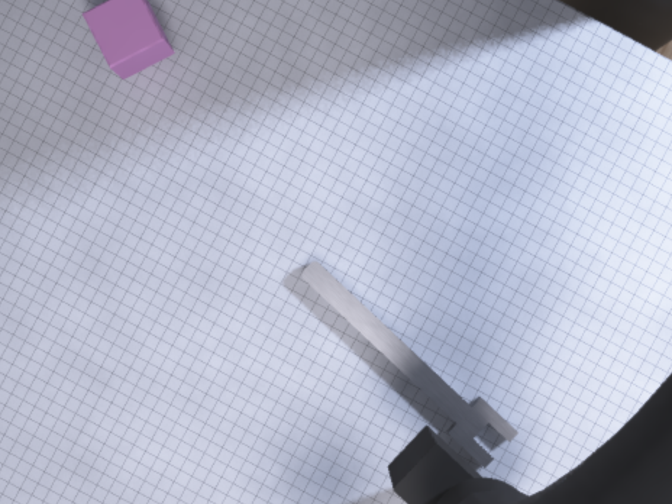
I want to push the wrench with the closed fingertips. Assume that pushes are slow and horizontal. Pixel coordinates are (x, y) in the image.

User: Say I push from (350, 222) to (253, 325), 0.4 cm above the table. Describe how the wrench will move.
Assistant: It slides, and turns counterclockwise by about 25° (seen from above).
